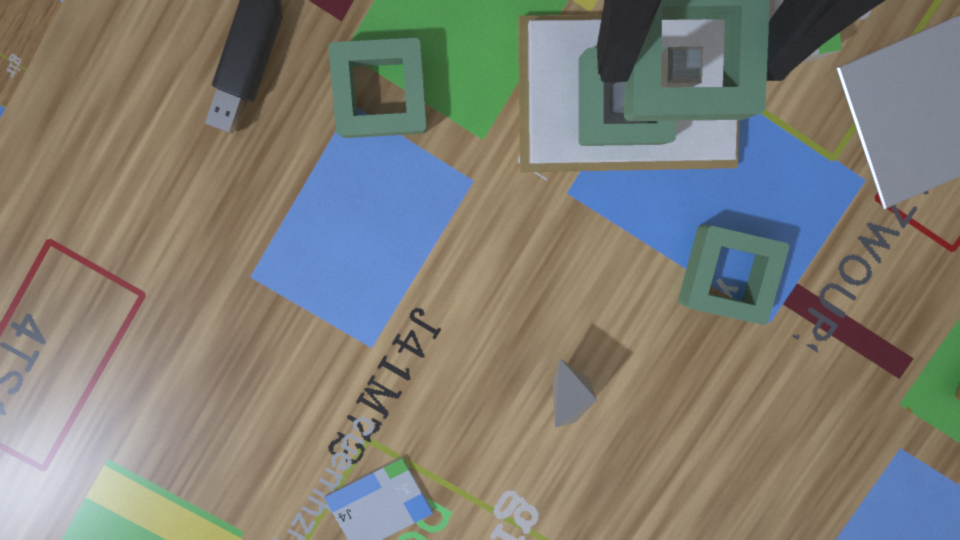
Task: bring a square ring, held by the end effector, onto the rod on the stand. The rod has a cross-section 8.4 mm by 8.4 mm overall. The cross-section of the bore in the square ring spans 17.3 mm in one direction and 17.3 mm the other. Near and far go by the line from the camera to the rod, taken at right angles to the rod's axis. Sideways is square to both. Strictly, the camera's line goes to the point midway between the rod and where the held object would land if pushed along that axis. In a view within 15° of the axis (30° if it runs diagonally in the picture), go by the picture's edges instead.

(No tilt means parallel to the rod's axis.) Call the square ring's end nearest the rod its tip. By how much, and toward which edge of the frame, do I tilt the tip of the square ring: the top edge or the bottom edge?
3° toward the top edge

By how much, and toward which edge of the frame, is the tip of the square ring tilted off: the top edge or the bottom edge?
3° toward the bottom edge

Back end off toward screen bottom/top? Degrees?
Toward screen top, 3°

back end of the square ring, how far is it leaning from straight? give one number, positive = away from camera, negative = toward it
-2°

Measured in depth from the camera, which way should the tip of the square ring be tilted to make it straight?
Toward the camera

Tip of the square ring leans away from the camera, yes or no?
Yes

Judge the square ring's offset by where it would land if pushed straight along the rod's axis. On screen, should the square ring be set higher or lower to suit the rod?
lower

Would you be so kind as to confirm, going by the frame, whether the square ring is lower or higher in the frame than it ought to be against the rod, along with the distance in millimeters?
Higher, 1.3 mm

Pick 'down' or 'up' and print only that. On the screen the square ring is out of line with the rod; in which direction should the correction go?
down
